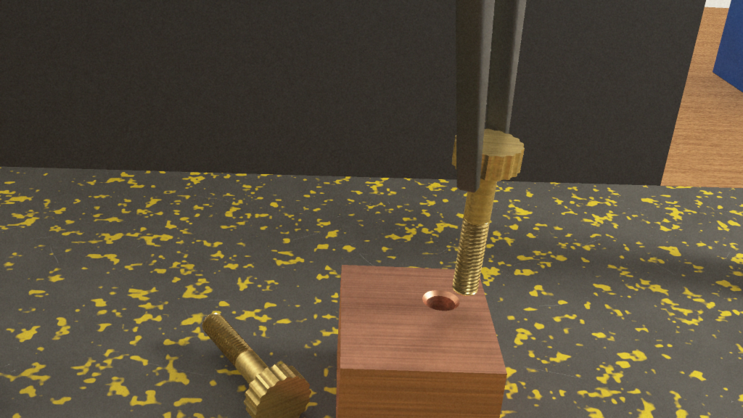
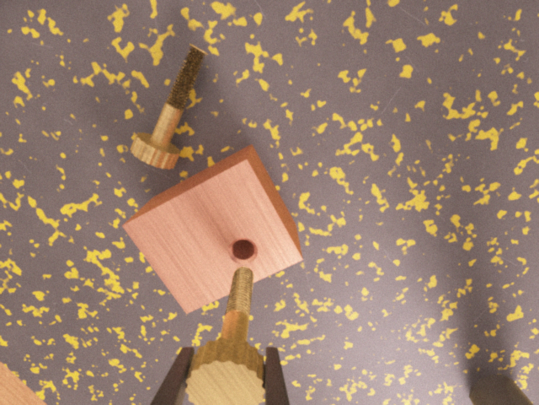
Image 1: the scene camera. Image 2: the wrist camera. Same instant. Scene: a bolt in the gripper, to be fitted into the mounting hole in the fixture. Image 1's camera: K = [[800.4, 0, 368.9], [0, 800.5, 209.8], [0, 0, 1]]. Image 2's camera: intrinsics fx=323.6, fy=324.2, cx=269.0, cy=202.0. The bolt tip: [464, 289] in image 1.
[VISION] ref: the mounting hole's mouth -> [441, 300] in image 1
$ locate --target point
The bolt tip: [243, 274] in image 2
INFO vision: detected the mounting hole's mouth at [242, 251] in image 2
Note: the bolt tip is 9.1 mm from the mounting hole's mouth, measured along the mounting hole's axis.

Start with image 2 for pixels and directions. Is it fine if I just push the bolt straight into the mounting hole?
Not yet. Swing the bolt's tail end 2° toward the viewer, pivoting on its tip. Shift the bolt 2.6 mm to the left and 10.0 mm toward the viewer. Then slide it straight in.
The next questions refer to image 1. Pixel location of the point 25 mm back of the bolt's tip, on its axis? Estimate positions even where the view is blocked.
[472, 242]
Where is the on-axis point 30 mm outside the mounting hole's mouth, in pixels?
[447, 244]
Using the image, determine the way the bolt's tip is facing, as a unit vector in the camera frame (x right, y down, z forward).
[-0.08, 0.88, 0.48]
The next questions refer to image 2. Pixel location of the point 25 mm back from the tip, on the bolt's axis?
[239, 303]
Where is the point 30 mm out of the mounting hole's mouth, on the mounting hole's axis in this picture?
[238, 279]
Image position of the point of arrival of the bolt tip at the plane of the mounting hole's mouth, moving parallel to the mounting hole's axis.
[245, 266]
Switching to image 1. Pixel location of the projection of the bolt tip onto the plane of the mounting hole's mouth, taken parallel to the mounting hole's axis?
[462, 305]
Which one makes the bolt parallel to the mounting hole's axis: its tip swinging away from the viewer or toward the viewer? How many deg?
2° toward
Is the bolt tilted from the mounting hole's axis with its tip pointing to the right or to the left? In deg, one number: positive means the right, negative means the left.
-2
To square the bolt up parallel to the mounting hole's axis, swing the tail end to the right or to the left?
Left
